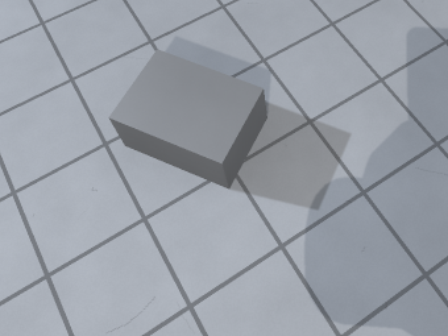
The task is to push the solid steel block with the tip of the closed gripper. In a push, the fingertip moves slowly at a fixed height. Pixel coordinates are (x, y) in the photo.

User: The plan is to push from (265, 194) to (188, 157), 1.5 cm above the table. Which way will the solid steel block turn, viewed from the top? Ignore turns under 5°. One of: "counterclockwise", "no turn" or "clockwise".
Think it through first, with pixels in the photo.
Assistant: In the photo, it goes mostly left.
The center of mass is at (192, 117).
The push's line passes below the center of mass.
Pushing left, below the center of mass, turns it clockwise.
Answer: clockwise
